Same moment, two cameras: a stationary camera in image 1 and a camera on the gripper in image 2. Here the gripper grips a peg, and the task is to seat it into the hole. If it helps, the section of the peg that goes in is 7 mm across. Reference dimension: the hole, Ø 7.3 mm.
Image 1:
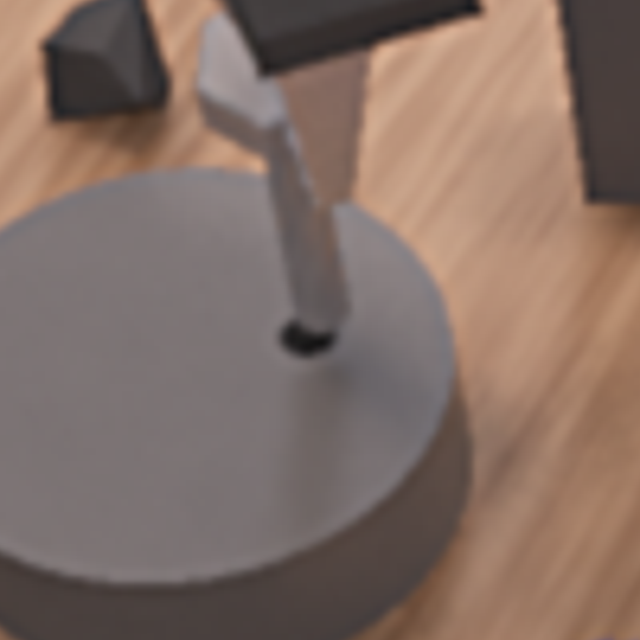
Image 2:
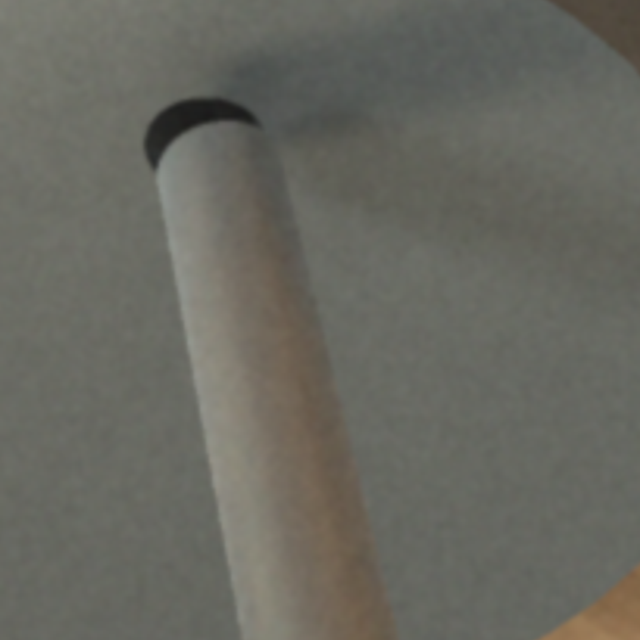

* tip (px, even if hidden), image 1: (323, 312)
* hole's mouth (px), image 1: (308, 335)
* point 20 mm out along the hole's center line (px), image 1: (281, 221)
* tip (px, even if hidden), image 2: (217, 158)
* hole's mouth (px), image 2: (206, 146)
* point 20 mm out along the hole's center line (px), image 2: (192, 393)
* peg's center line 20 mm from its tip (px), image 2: (272, 415)
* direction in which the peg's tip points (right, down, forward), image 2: [-0.17, -0.53, 0.83]
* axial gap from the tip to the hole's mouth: 3.9 mm
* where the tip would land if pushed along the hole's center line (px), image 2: (219, 114)
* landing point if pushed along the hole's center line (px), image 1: (328, 334)
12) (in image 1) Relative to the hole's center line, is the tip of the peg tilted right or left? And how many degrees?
1° left
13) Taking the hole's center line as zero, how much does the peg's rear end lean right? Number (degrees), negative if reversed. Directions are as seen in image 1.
+1
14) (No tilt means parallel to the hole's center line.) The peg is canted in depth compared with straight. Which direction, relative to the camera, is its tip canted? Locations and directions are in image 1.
Away from the camera
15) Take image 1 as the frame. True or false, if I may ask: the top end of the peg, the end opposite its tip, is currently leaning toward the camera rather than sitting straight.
True
